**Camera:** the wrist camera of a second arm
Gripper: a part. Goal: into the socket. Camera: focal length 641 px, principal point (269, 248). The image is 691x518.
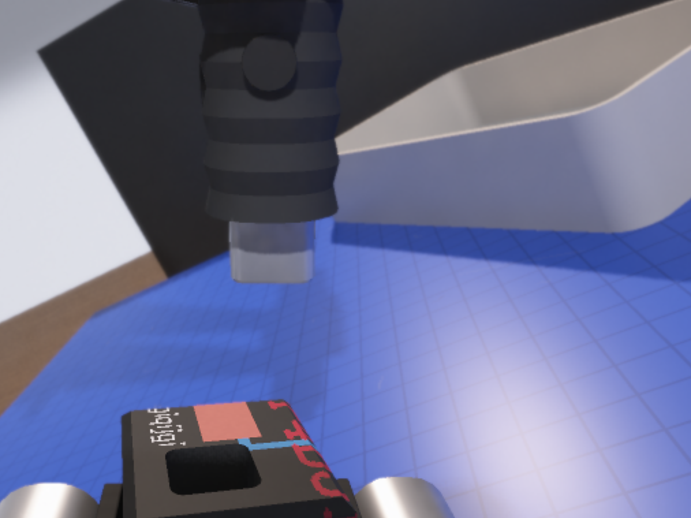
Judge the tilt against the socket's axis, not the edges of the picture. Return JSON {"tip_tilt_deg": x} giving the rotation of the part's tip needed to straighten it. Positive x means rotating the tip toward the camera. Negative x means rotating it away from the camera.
{"tip_tilt_deg": 7.0}
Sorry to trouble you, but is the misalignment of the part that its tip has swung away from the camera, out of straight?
Yes
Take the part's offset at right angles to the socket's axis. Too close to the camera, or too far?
Too far.
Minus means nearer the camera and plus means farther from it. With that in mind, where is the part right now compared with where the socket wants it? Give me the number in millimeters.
+9.4 mm
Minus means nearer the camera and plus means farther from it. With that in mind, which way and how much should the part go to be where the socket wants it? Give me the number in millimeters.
-9.4 mm
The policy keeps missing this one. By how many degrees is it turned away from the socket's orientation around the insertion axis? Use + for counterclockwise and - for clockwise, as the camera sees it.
-14.6°
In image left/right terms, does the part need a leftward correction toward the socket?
Yes
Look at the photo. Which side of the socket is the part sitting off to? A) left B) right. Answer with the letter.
B
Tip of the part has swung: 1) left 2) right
2
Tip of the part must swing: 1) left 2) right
1
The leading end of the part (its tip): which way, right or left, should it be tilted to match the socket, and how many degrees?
Left, 2.1°
